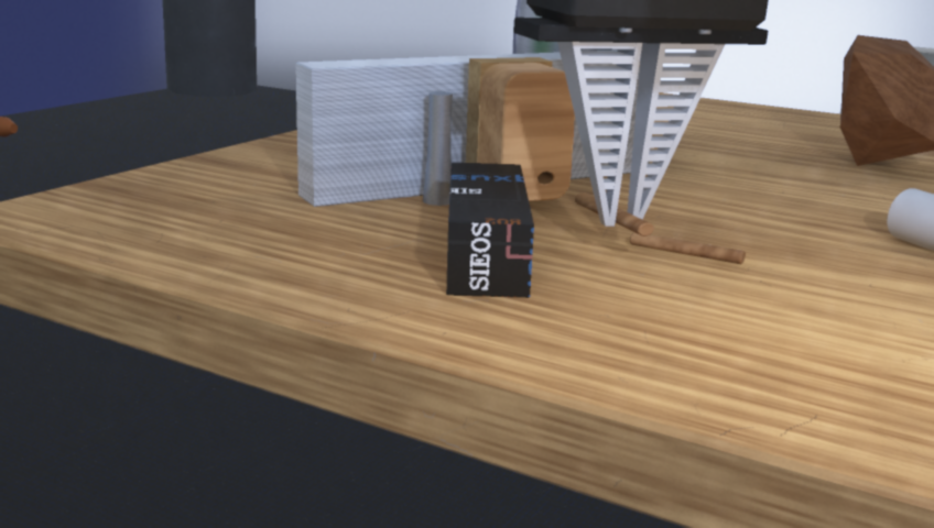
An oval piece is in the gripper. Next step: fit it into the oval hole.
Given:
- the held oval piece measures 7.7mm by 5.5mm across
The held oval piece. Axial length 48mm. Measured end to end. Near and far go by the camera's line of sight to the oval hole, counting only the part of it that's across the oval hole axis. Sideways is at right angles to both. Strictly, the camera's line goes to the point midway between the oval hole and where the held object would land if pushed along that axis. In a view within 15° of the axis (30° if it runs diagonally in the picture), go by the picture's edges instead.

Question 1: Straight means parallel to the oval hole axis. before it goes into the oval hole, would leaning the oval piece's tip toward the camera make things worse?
yes

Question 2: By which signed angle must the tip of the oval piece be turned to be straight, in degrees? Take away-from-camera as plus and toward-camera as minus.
+4°

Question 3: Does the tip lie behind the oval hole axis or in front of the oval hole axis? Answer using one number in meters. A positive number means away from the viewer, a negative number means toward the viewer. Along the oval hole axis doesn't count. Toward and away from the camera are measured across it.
0.0000

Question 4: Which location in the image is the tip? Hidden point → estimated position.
[581, 198]

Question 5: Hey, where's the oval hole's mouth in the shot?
[545, 178]

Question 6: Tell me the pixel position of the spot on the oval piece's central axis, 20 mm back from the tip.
[607, 210]

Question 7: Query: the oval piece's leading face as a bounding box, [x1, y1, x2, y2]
[575, 193, 588, 203]

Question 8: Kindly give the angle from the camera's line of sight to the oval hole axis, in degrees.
30

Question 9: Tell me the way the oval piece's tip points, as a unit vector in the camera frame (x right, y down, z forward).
[-0.44, -0.31, 0.84]

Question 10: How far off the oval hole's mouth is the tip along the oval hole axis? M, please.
0.0358 m

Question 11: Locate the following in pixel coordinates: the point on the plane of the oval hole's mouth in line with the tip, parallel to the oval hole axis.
[545, 178]

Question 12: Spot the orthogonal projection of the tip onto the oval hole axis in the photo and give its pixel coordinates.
[581, 198]
